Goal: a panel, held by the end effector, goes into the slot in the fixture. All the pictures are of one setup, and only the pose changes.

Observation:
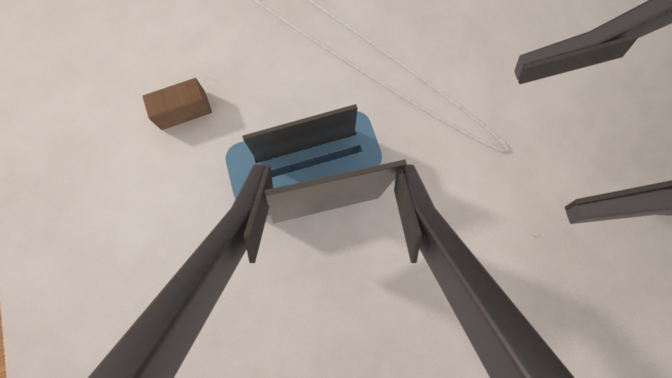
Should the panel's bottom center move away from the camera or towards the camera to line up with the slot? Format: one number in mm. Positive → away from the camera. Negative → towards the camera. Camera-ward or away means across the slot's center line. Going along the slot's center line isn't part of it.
24
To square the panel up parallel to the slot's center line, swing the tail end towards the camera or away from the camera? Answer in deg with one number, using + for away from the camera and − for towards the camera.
-1
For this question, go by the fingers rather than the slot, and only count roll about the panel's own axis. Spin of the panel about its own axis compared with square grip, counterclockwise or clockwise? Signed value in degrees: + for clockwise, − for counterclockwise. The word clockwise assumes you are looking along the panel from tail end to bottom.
-15
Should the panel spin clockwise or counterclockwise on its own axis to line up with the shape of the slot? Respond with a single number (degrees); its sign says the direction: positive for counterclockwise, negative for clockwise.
2

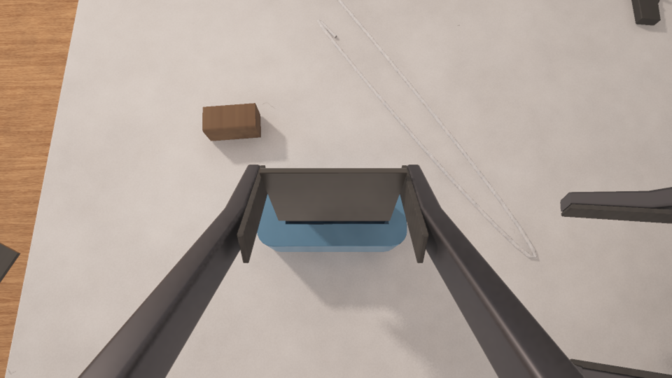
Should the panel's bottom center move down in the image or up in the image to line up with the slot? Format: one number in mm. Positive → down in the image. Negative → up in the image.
-2
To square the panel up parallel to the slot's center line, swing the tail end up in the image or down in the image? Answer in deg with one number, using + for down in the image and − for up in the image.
11
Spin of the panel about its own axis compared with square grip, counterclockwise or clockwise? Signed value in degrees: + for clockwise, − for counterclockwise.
0
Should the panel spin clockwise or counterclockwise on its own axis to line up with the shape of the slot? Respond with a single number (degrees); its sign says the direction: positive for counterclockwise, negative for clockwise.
0

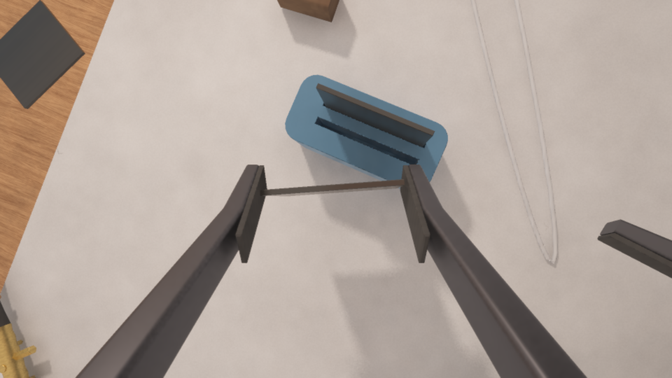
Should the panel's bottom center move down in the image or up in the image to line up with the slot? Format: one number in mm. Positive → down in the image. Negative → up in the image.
-22
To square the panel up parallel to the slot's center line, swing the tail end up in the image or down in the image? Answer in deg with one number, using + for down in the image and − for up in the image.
0
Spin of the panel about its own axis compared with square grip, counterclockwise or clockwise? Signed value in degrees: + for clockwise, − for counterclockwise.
-4
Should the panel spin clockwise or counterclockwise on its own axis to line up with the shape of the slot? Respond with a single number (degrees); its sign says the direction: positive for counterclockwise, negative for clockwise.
-28

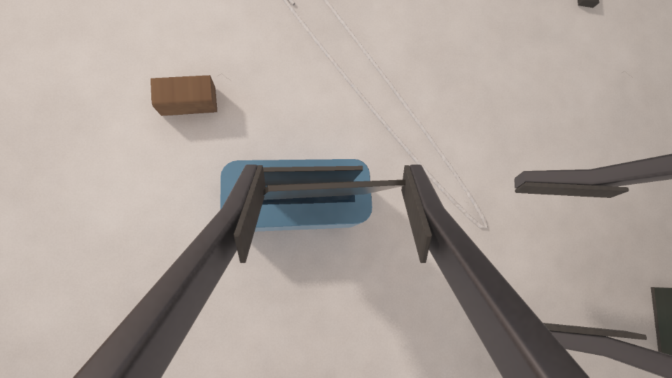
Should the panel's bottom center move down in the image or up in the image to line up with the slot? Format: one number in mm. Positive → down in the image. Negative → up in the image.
0
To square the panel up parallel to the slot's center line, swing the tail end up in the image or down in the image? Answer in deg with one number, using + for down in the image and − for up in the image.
-5
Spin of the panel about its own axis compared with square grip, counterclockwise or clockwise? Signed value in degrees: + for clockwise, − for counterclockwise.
-4
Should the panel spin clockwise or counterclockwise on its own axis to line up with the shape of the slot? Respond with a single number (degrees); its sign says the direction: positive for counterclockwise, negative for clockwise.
-2

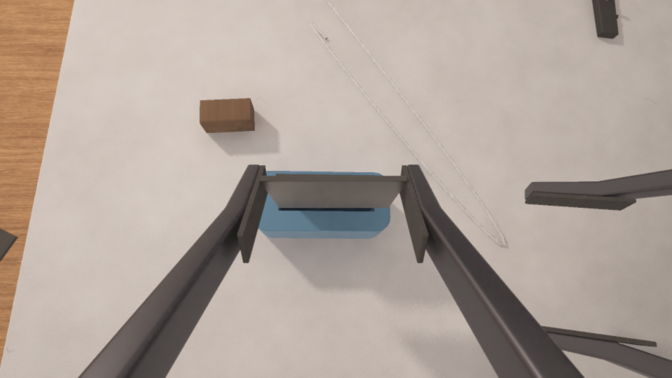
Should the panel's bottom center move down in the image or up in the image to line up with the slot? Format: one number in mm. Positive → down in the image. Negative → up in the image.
-5
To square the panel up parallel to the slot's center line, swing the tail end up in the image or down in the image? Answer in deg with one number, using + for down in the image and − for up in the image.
-1
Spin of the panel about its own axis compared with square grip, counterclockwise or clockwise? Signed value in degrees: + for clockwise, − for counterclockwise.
0
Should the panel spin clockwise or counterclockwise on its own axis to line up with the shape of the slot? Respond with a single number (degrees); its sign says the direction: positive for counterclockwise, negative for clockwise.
0
